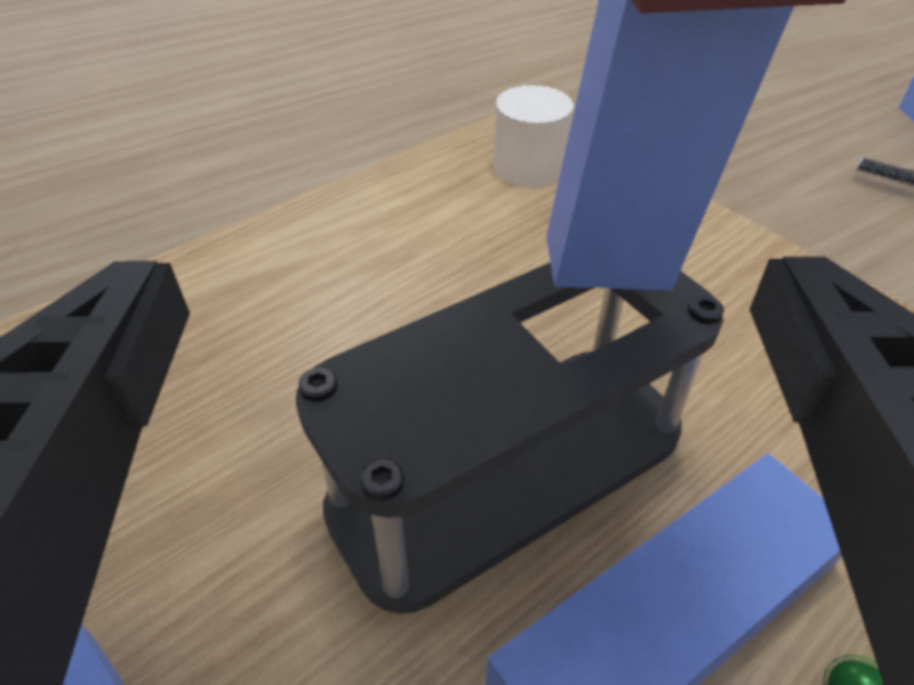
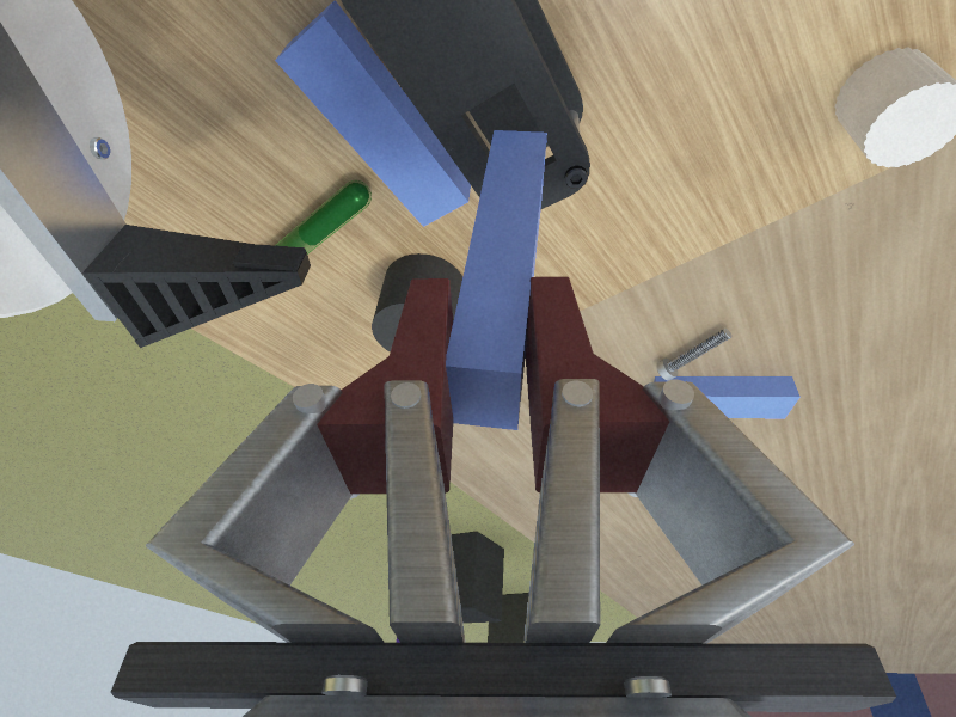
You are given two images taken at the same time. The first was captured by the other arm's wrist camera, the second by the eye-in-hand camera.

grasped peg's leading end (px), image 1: [607, 262]
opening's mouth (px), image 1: [587, 313]
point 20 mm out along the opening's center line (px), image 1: [602, 231]
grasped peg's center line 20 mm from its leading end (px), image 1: [635, 175]
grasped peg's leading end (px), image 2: [519, 168]
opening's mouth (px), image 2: [510, 138]
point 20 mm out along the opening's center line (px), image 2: [507, 178]
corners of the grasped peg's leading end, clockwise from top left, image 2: [494, 130], [547, 132], [541, 203], [494, 200]
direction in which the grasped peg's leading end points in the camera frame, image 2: [0.14, -0.82, 0.56]
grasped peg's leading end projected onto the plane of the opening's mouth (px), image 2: [520, 148]
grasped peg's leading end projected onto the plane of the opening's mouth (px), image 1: [599, 303]
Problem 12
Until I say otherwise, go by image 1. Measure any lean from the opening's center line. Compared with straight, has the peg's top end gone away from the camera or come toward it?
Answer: Toward
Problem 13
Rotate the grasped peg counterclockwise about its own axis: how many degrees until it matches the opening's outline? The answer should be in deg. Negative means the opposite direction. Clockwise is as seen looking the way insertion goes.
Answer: 31
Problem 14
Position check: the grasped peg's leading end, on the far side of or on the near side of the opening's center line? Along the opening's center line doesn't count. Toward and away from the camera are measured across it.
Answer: far side
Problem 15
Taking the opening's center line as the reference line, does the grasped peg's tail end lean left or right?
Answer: right
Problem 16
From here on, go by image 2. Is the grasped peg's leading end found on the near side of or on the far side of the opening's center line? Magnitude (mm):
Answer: 3 mm to the far side
